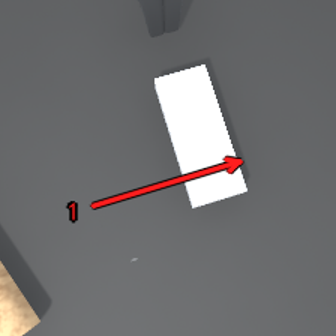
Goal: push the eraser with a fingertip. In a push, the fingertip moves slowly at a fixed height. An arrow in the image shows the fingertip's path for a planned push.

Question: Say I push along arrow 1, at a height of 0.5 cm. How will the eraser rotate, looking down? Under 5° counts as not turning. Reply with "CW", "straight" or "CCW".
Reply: CCW

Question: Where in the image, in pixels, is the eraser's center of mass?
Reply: [198, 136]

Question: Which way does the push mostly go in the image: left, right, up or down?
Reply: right
